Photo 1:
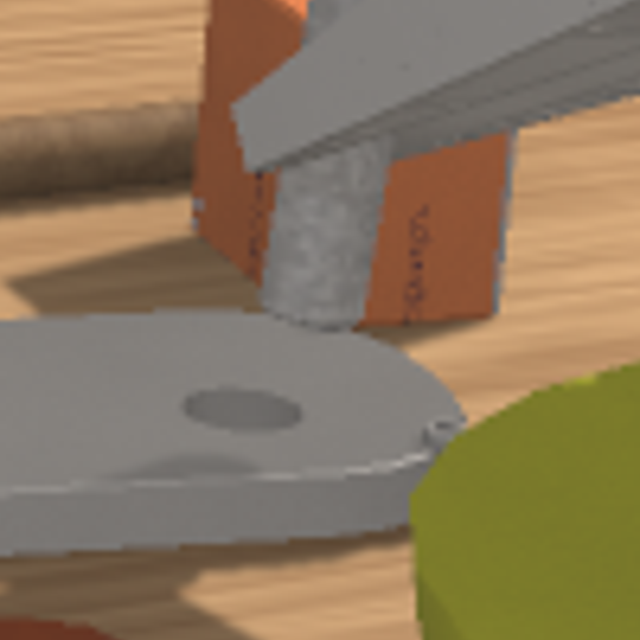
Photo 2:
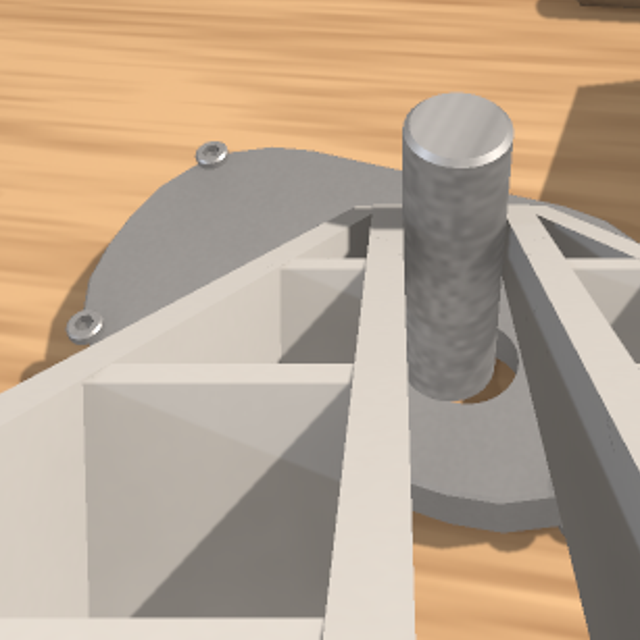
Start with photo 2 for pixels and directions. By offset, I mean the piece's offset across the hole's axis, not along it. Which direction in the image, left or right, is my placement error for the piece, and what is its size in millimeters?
Left, 2.3 mm

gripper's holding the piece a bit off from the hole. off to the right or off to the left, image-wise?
to the left

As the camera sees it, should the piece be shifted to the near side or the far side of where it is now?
the far side

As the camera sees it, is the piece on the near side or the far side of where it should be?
the near side

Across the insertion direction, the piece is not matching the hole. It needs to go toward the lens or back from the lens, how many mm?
Back from the lens, 8.8 mm.

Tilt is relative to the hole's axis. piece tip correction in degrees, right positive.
7
